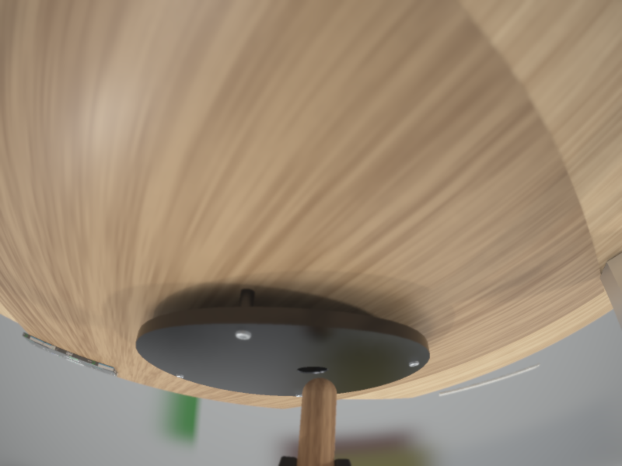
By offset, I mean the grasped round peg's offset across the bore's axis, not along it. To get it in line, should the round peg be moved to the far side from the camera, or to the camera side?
To the far side from the camera, 21.5 mm.
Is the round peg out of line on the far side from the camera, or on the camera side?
On the camera side, 21.5 mm.
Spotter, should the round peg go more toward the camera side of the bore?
No
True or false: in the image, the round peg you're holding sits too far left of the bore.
False
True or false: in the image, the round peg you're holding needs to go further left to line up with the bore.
True
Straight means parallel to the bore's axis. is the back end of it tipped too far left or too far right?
left
